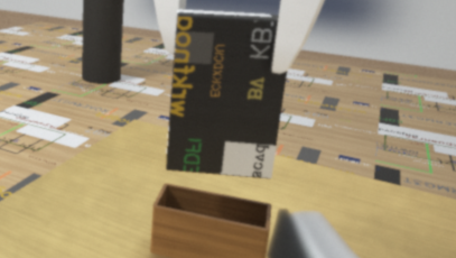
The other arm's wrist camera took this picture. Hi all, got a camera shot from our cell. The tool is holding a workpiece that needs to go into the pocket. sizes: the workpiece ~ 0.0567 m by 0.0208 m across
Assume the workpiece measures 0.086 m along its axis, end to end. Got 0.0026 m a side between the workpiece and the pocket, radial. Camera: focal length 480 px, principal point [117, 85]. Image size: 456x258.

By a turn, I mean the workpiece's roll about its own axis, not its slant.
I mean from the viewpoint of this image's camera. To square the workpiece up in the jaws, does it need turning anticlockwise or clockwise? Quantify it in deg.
29 degrees clockwise
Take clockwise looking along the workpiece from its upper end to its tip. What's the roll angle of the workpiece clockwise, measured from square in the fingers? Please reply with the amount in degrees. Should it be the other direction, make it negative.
-29
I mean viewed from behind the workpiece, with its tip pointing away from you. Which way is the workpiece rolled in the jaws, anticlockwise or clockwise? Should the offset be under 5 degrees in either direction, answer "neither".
Anticlockwise
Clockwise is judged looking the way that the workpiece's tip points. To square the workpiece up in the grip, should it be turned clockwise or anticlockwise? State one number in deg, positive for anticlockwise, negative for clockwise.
-29
